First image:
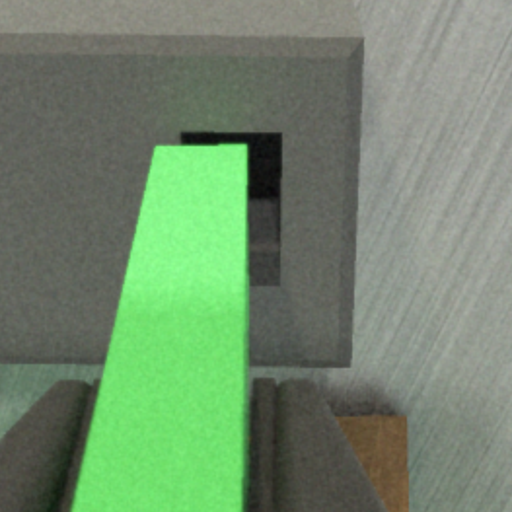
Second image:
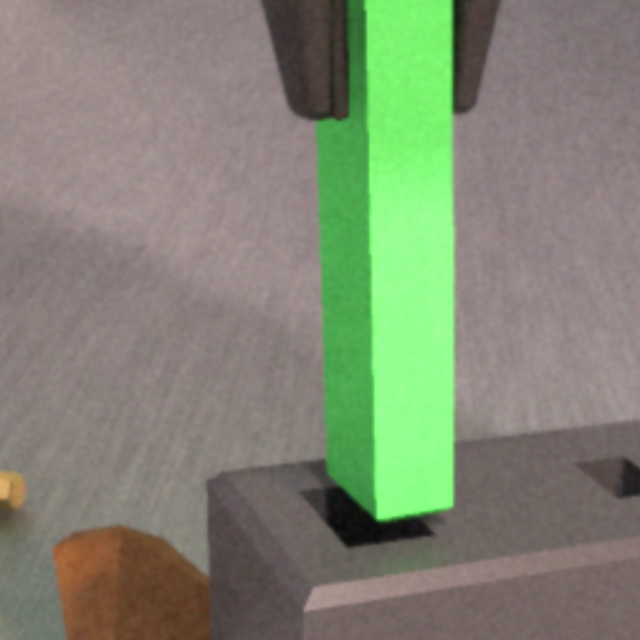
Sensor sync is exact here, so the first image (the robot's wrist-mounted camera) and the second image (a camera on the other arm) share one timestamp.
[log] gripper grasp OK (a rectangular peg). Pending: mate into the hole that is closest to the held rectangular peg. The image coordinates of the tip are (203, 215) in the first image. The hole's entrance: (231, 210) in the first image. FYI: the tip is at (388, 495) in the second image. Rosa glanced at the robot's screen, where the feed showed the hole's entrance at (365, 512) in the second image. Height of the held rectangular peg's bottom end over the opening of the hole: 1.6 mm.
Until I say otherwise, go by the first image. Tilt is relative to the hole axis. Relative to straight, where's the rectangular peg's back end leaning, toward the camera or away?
It's leaning away from the camera.

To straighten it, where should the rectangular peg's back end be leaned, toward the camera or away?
It should be leaned toward the camera.

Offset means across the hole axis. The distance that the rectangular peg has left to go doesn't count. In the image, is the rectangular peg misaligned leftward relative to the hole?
Yes

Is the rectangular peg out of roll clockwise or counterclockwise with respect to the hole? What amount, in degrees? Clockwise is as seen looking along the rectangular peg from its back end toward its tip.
Counterclockwise, 1 deg

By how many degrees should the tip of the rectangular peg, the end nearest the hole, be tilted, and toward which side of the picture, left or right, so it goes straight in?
2° to the right

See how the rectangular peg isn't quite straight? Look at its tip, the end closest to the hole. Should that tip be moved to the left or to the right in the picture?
Right
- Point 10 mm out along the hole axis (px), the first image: (227, 245)
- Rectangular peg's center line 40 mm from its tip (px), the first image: (183, 417)
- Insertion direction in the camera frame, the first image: [0.01, -0.40, 0.92]
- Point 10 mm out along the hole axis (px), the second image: (366, 425)
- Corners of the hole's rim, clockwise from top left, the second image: (297, 491), (382, 480), (436, 535), (347, 548)
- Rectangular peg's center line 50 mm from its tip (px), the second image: (380, 19)
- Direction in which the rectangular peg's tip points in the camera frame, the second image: [0.00, 0.94, 0.35]
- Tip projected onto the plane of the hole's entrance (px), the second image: (388, 509)
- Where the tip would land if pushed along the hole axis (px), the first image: (204, 210)
